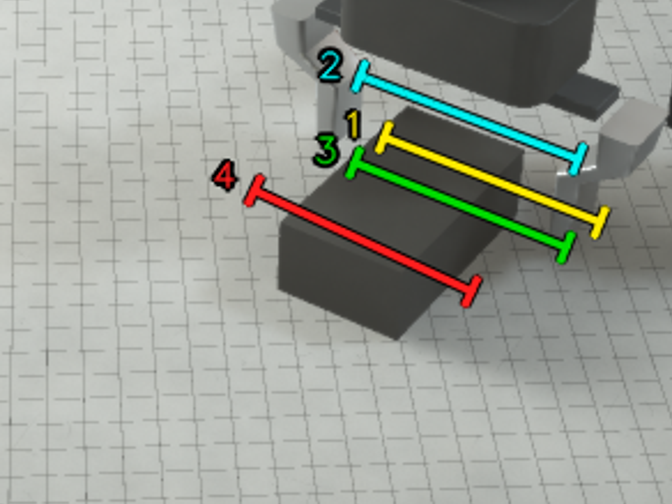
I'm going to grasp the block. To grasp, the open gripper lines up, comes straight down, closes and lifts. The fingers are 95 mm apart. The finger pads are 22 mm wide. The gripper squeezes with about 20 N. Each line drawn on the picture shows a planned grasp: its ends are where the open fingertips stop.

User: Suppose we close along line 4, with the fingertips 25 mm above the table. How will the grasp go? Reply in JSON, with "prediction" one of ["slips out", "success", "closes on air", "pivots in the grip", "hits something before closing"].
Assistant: {"prediction": "success"}
